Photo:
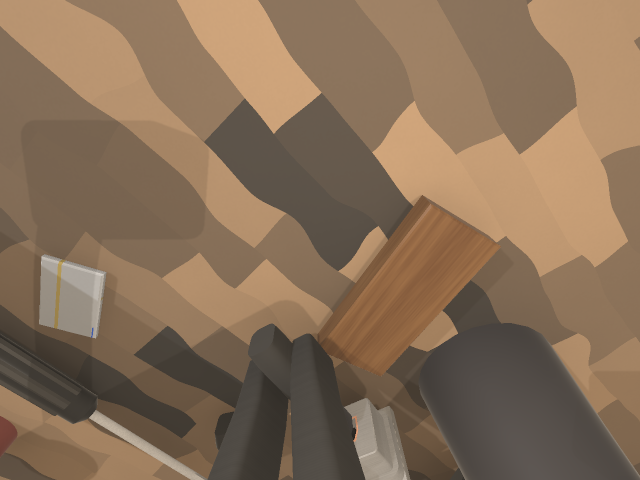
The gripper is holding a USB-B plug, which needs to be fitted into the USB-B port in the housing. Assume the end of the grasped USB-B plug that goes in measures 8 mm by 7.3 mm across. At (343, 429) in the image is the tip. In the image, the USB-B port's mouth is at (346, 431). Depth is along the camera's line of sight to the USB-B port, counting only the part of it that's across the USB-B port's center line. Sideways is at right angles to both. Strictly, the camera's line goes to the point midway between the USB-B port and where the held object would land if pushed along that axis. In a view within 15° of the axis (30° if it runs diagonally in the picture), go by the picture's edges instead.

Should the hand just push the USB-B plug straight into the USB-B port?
Yes. It's lined up and straight, so slide it straight in.
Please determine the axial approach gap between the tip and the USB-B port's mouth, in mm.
1.9 mm
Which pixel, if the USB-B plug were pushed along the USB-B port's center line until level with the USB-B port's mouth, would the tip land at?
(346, 431)
